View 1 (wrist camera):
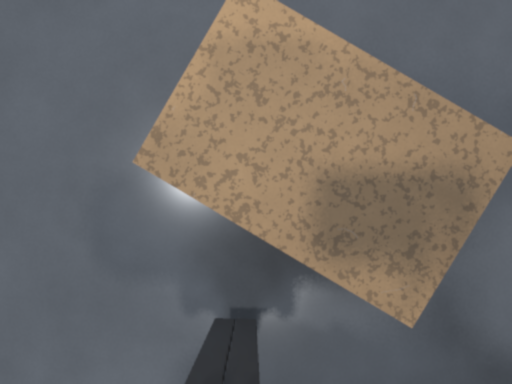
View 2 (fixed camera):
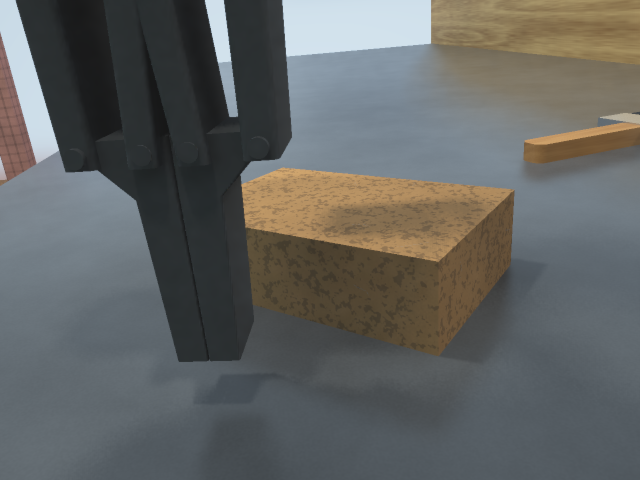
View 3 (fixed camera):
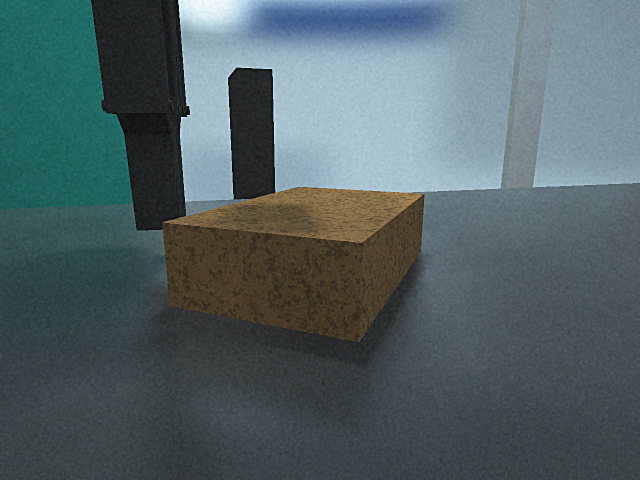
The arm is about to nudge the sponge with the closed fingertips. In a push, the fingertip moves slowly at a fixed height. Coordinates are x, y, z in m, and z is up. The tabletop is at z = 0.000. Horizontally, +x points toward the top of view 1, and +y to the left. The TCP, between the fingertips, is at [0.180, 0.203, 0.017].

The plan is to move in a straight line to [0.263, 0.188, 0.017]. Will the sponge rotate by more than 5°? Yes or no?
Yes

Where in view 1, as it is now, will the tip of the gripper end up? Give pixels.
[274, 128]

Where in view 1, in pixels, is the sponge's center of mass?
[317, 158]
